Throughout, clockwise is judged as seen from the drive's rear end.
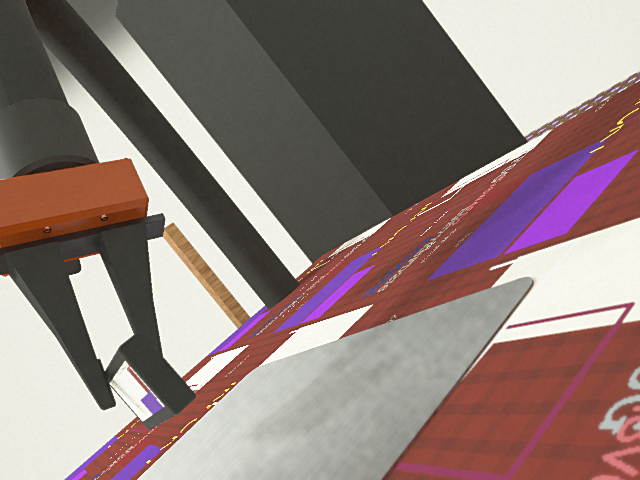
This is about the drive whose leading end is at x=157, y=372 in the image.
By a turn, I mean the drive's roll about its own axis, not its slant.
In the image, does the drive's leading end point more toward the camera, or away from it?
Toward

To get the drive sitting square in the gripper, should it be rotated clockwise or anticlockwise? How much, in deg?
Anticlockwise, 22.1°
